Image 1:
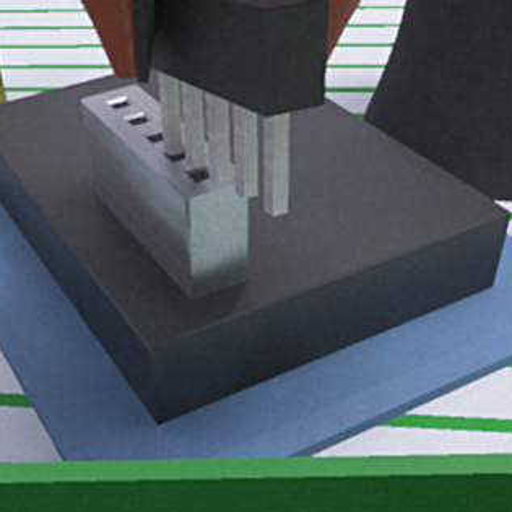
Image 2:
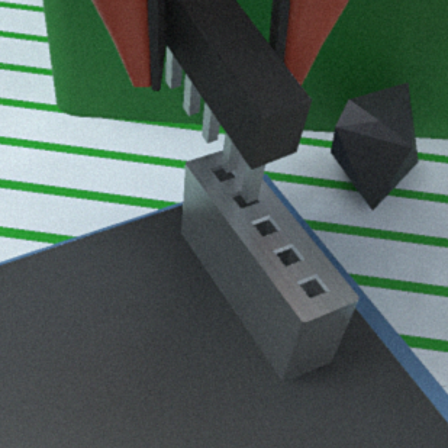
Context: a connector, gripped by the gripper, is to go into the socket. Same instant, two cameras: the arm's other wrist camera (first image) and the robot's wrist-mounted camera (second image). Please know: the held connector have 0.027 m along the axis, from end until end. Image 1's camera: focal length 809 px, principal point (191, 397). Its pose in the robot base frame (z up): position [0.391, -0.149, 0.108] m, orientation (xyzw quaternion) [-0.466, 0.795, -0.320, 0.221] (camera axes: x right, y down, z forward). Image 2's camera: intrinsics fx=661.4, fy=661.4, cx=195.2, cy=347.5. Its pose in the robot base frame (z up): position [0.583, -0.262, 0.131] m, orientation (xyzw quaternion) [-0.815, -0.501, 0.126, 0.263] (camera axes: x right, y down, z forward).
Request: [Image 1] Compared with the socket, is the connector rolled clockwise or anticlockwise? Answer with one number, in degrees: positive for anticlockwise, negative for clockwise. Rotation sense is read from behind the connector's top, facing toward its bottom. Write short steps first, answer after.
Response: Across its bottom, its midline runs from (213, 180) to (226, 177)
Matched to the socket, that would run from (213, 180) to (226, 177)
So it's rolled about 0°
So: 0

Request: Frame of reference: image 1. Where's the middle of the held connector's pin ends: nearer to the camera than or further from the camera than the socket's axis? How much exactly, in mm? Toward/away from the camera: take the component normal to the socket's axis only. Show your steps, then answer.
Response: Image 1: bottom at (219, 179), socket at (157, 135)
Image 2: bottom at (209, 137), socket at (266, 226)
Let g be the gap along the axis, d the offset away from image 1's camera, and s the offset to the right in image 1
s ≈ 9.8 mm
In image 1 it looks -7.2 mm out along the axis: 0.9 g + 0.44 d - 0.02 s = -7.2
In image 2 it looks 14.9 mm out along the axis: 0.71 g - 0.69 d - 0.17 s = 14.9
Solving: g = 2.6 mm, d = -21.3 mm
So: Nearer, 21.3 mm

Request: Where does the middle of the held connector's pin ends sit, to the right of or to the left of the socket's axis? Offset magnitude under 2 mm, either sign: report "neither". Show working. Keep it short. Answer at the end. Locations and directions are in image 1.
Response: Bottom at (219, 179), socket at (157, 135)
Gap along the axis ≈ 2.7 mm
Pushed straight in, it lands at (220, 194)
Its miss has a component of 58.7 px to the right
Scale that way ≈ 5.97 px/mm
Offset = 58.7 / 5.97 = 9.8 mm
So: Right

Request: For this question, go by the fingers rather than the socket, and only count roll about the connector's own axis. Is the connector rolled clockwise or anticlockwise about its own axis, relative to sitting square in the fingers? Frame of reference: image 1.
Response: Anticlockwise

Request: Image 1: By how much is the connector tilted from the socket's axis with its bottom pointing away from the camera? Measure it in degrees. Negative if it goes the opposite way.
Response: -9
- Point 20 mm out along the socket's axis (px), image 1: (147, 18)
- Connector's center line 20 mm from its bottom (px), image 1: (214, 41)
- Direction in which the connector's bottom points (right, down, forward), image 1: [0.06, 0.82, 0.57]
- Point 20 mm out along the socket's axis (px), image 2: (284, 138)
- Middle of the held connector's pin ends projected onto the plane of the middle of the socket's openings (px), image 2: (208, 148)
